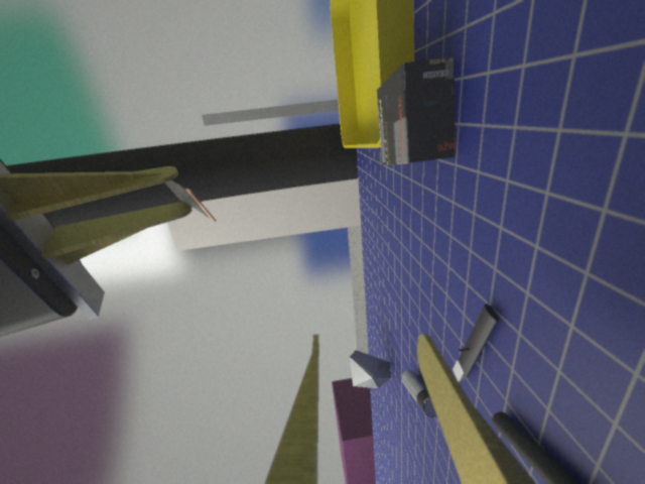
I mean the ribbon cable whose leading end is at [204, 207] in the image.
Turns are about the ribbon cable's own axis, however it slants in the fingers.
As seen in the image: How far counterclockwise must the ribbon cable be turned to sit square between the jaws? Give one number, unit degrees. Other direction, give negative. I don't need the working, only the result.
-17
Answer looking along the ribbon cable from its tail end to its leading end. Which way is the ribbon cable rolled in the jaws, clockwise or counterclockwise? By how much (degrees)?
17 degrees clockwise
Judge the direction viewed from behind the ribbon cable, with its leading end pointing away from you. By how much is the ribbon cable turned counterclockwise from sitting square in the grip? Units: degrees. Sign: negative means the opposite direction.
-17
